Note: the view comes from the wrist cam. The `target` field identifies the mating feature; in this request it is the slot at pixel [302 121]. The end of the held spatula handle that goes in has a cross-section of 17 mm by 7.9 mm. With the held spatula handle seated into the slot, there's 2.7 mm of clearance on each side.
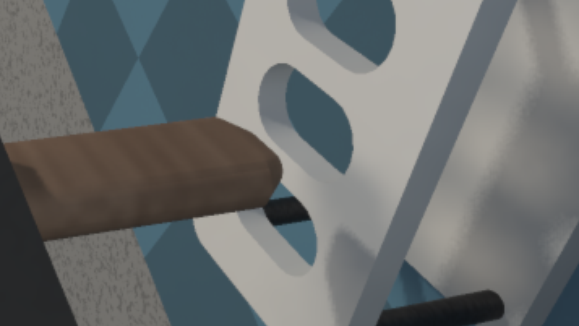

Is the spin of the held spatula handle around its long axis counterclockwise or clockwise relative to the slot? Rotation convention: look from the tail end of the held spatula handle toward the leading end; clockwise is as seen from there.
counterclockwise
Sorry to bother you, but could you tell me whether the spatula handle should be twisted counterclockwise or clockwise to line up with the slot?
Clockwise
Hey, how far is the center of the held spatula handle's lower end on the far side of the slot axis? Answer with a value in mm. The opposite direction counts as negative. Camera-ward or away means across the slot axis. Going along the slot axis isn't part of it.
-6.0
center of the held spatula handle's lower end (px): (260, 157)
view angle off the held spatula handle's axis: 56°
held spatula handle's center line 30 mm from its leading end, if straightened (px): (61, 186)
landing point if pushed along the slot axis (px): (333, 147)
